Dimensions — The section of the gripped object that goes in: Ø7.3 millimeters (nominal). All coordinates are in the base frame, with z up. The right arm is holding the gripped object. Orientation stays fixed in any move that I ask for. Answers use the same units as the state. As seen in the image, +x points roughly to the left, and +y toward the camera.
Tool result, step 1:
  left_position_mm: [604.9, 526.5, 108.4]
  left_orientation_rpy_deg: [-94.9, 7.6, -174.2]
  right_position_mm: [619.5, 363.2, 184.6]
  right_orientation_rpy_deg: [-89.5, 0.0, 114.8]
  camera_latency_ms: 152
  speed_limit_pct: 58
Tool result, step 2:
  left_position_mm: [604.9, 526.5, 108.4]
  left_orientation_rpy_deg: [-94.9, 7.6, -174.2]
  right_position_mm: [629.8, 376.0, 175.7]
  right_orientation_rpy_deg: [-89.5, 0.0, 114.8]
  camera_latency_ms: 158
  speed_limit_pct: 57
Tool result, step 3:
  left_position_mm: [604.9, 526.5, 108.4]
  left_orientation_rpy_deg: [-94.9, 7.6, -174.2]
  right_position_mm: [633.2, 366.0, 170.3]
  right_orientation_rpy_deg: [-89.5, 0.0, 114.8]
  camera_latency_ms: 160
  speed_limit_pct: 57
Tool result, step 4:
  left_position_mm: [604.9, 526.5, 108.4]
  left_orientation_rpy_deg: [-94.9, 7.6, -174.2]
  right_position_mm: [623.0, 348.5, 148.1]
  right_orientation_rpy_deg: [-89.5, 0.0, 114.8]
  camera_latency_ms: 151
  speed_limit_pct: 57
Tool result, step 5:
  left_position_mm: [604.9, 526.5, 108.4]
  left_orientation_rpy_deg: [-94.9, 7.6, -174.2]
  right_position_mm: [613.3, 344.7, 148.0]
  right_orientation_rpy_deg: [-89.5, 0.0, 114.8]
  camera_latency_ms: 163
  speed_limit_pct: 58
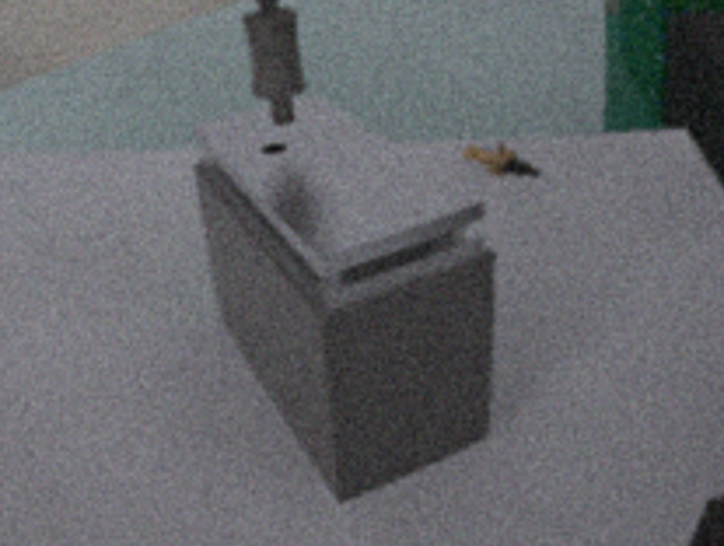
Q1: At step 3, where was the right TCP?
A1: [633.2, 366.0, 170.3]
